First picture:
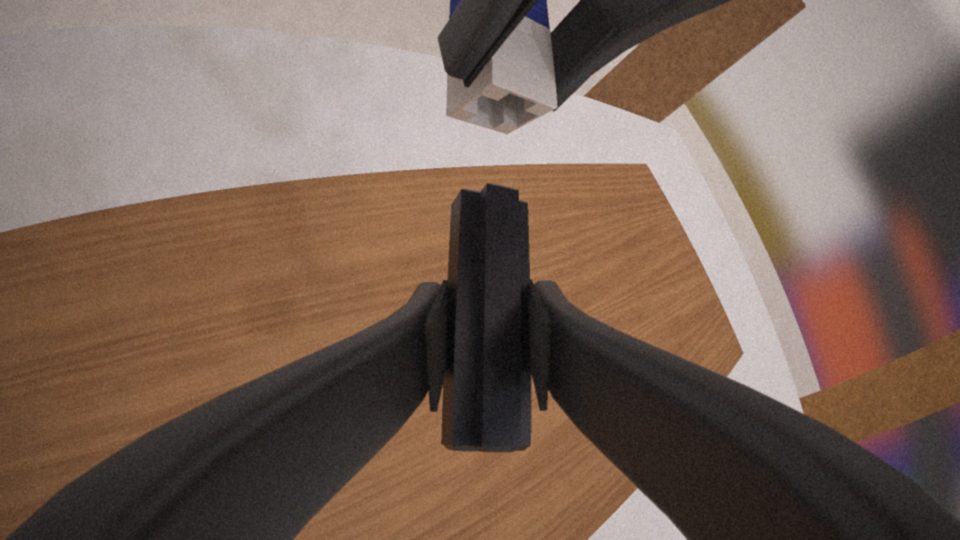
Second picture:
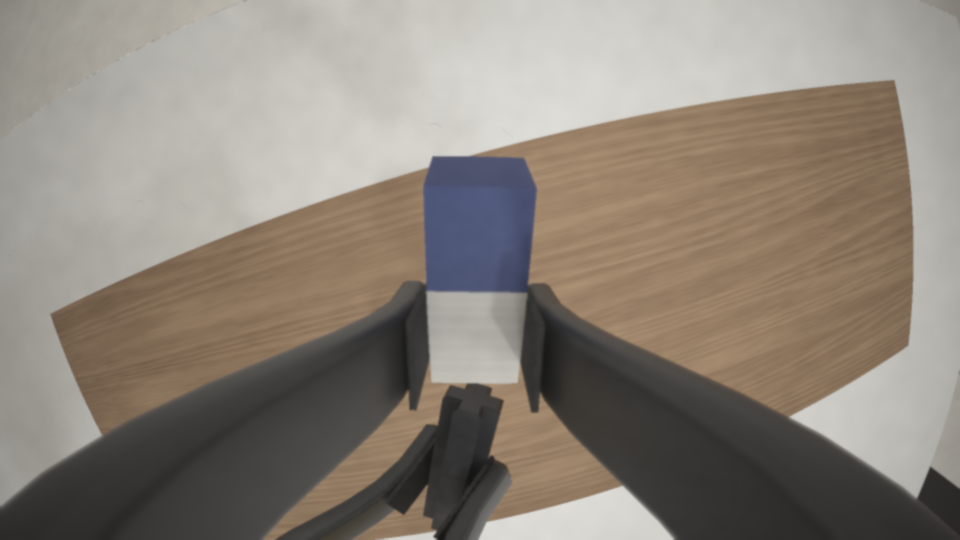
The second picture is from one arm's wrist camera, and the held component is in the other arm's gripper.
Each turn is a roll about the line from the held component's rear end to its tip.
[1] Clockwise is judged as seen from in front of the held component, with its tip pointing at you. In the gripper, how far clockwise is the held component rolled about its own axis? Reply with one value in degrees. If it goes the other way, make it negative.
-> -21.2

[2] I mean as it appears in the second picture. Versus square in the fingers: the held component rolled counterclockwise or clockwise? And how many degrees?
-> 21.2 degrees counterclockwise

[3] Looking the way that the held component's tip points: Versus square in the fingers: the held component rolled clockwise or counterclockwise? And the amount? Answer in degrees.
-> 21.2 degrees clockwise

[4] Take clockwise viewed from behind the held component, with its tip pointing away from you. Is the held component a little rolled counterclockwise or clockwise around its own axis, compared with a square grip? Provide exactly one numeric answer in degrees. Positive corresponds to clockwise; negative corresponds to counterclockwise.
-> 21.2
